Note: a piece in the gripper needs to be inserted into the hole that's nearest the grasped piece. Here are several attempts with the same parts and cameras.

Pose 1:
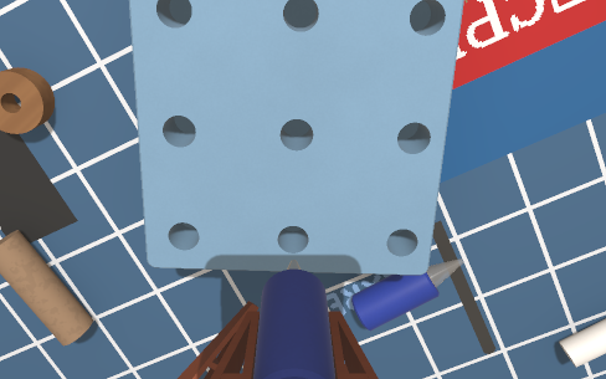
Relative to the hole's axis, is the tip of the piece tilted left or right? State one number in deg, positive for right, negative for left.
0
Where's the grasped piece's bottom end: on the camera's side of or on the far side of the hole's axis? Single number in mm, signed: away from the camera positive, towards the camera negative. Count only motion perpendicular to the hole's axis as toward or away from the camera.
-5.9
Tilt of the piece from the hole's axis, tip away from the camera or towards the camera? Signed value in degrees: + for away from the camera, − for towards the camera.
0
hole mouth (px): (293, 239)

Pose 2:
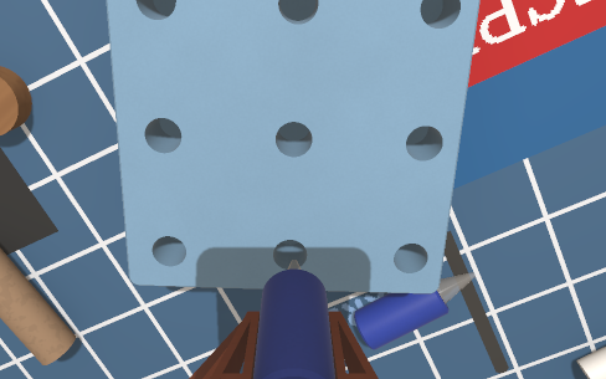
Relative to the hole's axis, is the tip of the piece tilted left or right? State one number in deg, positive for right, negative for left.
0
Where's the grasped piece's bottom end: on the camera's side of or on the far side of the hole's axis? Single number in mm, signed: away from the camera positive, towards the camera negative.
-2.5
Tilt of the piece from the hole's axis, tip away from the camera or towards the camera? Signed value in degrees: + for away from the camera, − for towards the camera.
0
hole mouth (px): (290, 255)

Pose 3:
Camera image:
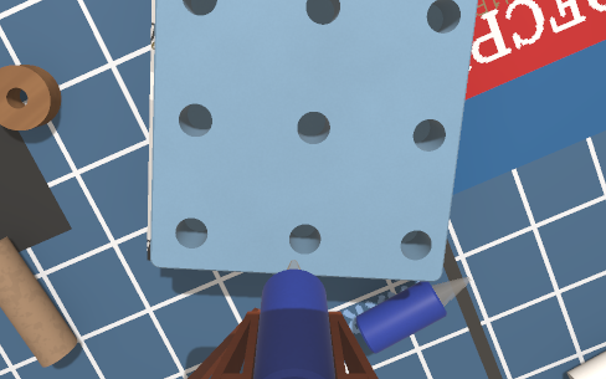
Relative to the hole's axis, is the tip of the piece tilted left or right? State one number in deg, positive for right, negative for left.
3
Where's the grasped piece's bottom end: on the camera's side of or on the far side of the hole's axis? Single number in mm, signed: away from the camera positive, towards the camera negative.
-1.1
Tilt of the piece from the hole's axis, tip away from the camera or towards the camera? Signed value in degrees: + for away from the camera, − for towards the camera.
-7
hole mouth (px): (304, 239)

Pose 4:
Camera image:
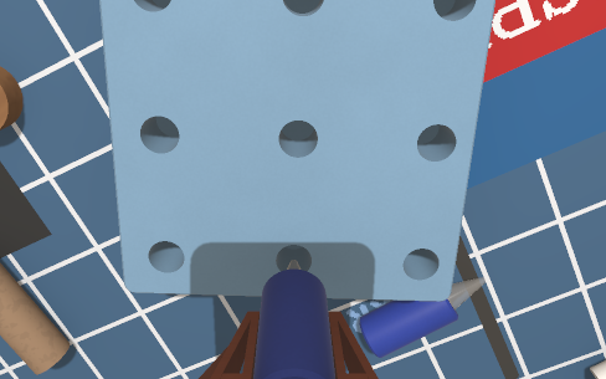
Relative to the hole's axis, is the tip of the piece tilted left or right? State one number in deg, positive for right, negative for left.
0
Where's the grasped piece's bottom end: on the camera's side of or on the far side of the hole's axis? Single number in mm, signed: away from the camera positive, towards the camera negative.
0.0
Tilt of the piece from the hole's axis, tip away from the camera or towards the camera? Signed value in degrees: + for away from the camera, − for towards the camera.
0
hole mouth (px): (293, 260)

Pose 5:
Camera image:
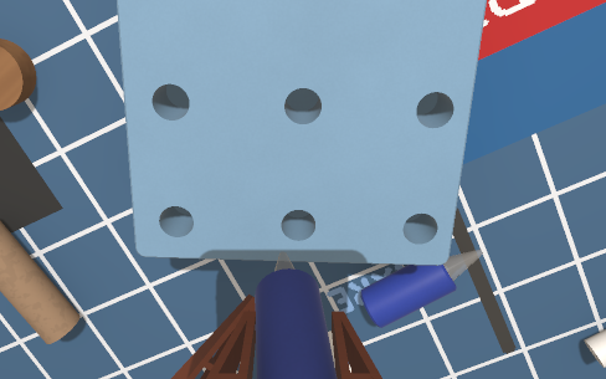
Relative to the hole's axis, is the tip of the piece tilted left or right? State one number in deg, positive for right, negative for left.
-5
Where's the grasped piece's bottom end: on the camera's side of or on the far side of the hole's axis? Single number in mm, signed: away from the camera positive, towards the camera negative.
4.3
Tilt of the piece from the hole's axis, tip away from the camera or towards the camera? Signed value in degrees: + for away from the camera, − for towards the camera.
-7
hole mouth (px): (298, 225)

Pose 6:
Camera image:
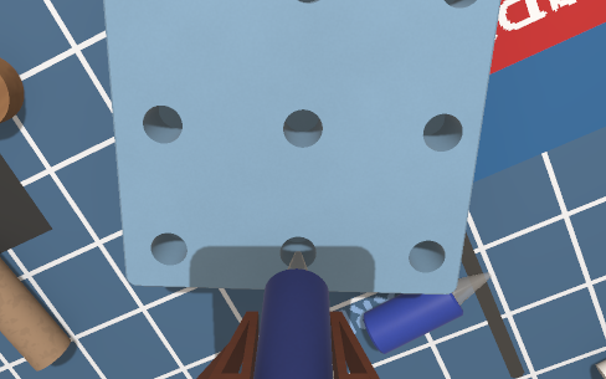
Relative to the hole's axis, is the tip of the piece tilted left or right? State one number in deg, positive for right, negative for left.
2
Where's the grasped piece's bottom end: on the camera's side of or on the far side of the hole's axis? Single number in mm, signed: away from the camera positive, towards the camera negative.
0.0
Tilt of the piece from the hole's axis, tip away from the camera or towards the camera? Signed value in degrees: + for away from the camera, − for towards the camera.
-8
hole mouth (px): (298, 253)

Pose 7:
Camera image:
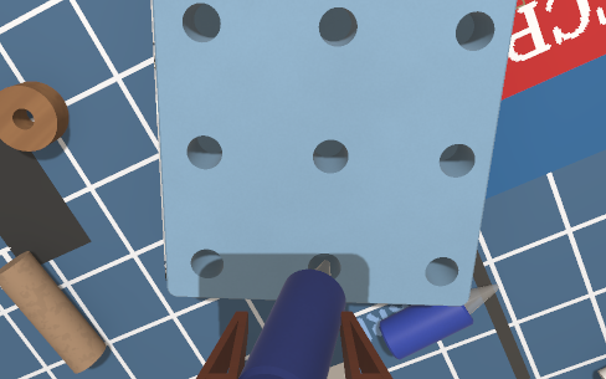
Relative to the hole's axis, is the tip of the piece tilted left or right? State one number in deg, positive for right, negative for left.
15
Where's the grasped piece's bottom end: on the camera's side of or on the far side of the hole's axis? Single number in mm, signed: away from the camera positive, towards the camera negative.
-9.3
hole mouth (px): (324, 267)

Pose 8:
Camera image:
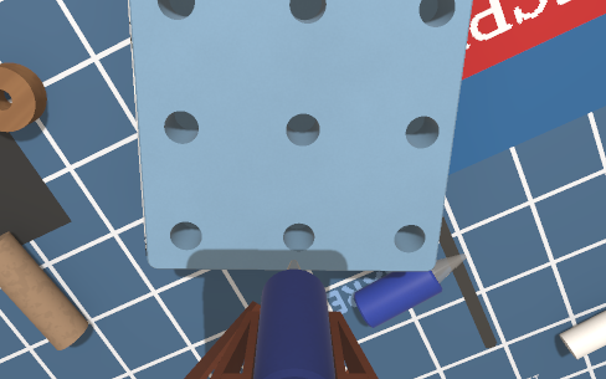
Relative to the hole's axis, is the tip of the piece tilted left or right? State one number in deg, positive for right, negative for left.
2
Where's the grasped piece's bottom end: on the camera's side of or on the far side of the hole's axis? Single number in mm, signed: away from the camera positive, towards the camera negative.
-3.4
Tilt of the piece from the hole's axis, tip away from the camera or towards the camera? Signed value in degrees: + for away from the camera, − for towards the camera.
1
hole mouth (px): (298, 237)
